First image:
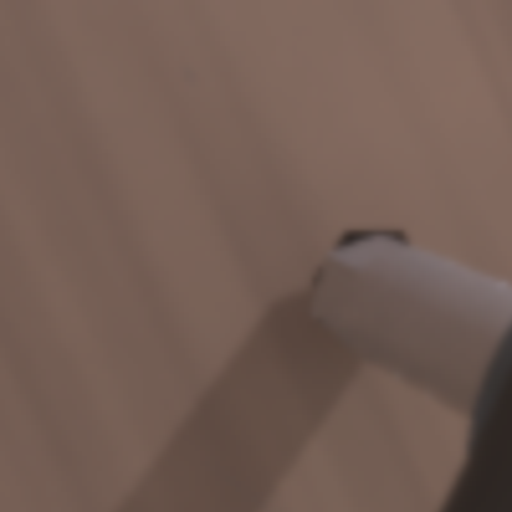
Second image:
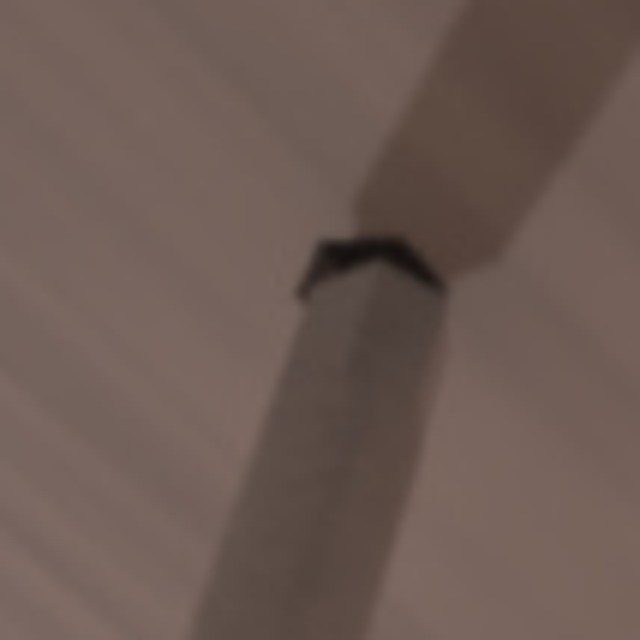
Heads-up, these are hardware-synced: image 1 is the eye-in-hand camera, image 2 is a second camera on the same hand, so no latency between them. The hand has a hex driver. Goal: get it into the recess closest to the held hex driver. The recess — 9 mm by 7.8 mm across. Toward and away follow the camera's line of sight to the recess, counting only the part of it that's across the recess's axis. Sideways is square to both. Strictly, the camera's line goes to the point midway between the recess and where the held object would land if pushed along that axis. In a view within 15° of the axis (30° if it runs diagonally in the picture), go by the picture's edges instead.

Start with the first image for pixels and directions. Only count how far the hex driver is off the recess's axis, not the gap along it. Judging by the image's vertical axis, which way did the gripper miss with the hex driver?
Down
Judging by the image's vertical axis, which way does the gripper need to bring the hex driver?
Up
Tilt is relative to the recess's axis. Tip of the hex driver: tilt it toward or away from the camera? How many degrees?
Away, 2°
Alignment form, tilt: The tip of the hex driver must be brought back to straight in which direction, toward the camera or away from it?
The tip must be brought back 2° away from the camera.
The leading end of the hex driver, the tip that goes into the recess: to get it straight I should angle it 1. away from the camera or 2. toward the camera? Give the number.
1
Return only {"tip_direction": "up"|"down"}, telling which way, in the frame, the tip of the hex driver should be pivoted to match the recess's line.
{"tip_direction": "down"}
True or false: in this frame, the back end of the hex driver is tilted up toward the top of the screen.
False
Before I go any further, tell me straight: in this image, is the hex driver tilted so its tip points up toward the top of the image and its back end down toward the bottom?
Yes
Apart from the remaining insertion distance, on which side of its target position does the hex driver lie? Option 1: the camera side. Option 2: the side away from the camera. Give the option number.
1
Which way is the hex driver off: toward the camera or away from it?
Toward the camera, 1 mm.
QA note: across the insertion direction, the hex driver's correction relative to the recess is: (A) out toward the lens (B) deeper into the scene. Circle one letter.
B
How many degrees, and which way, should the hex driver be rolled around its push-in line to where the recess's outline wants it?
21° clockwise.
